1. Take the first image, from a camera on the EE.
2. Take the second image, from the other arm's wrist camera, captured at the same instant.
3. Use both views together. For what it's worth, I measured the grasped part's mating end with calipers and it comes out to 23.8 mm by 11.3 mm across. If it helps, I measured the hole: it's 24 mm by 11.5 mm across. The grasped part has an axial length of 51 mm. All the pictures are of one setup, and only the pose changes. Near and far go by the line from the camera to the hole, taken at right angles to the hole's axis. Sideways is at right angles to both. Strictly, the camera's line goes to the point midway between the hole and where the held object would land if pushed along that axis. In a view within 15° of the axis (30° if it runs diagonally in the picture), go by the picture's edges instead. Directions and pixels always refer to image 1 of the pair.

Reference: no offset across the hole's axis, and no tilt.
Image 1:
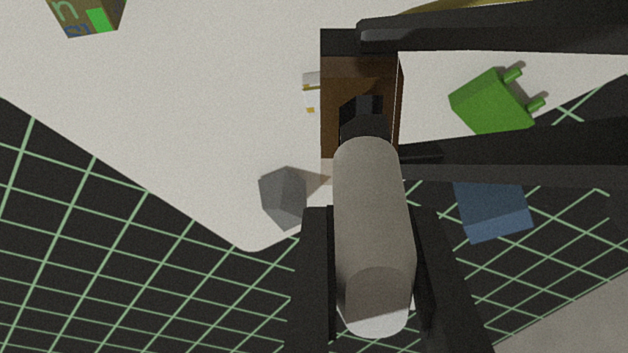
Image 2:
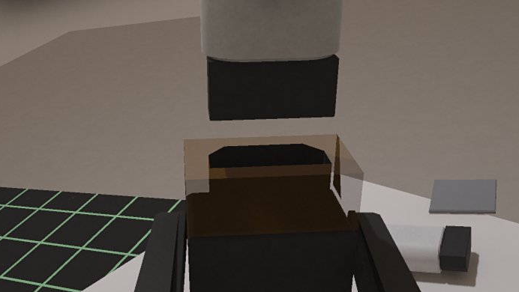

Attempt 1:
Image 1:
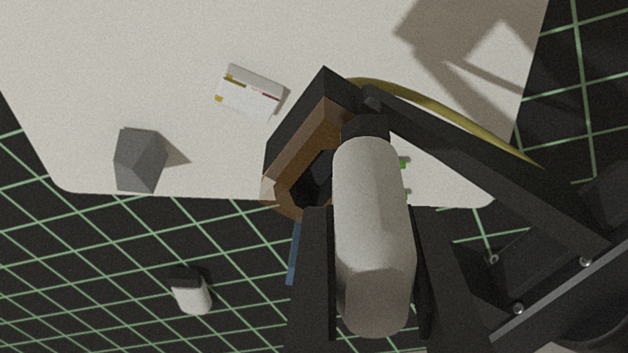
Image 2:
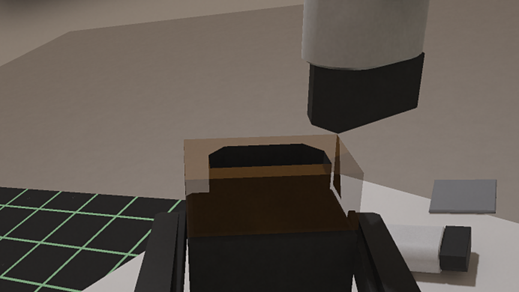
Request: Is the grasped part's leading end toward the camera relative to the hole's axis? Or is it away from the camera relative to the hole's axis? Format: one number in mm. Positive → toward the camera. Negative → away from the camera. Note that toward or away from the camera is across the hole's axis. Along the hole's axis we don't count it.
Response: +13.6
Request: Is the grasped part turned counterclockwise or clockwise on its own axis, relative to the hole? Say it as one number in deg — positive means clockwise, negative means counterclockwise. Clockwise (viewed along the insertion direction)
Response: -35
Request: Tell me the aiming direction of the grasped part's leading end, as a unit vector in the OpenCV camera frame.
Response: [-0.03, -0.61, 0.79]
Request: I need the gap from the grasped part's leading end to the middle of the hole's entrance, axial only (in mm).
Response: 8.4 mm

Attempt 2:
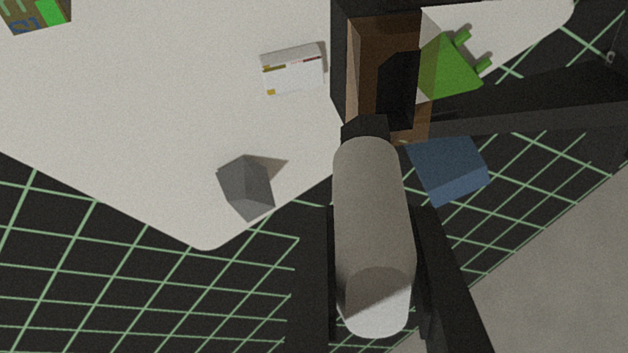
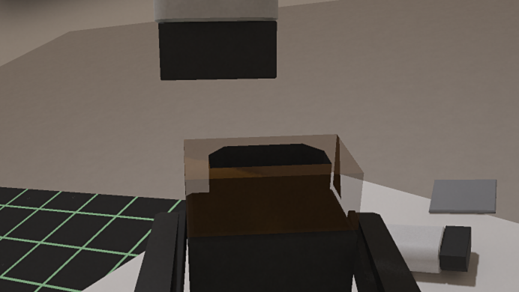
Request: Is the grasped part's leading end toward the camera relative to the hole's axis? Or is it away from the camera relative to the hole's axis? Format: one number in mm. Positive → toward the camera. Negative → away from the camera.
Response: -1.9
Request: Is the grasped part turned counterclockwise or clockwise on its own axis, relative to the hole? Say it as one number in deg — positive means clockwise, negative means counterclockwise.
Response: 0
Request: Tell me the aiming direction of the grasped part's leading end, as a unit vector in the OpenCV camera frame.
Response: [-0.03, -0.61, 0.79]
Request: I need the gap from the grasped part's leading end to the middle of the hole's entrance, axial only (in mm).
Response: 12.7 mm

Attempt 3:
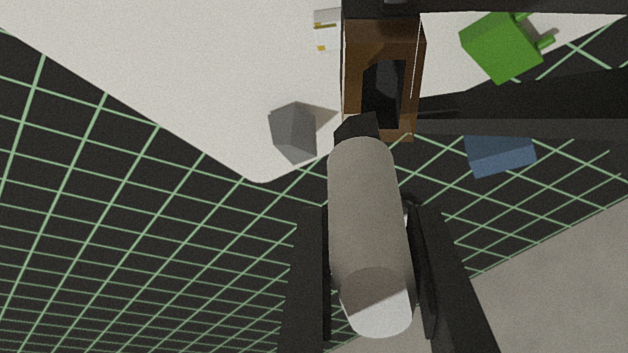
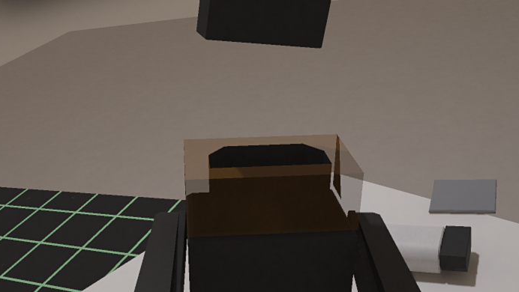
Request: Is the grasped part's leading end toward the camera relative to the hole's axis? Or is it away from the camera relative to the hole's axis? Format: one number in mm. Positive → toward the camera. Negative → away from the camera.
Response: -1.0
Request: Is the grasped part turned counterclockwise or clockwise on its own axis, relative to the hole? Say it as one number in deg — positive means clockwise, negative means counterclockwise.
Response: -13
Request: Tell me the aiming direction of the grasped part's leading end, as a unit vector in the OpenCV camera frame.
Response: [-0.03, -0.61, 0.79]
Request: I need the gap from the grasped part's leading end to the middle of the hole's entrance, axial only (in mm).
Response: 22.2 mm

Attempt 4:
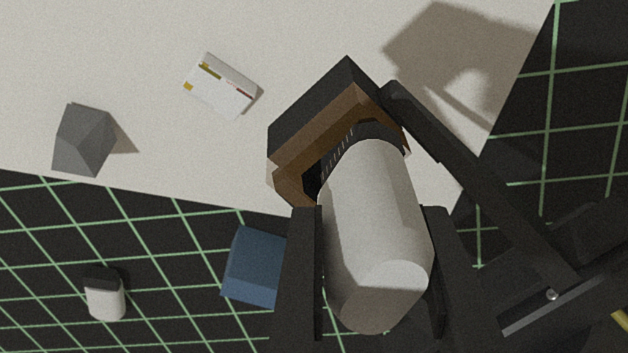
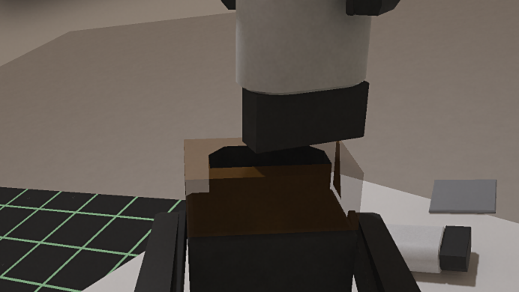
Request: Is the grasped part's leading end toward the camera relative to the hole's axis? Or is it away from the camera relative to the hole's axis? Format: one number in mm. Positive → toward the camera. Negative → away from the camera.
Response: +4.3
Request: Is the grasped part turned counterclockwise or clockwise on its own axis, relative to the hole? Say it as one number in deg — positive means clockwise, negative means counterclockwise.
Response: -17
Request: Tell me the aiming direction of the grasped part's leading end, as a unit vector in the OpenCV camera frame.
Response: [-0.08, -0.57, 0.82]
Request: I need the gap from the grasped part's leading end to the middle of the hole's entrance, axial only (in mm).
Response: 3.5 mm
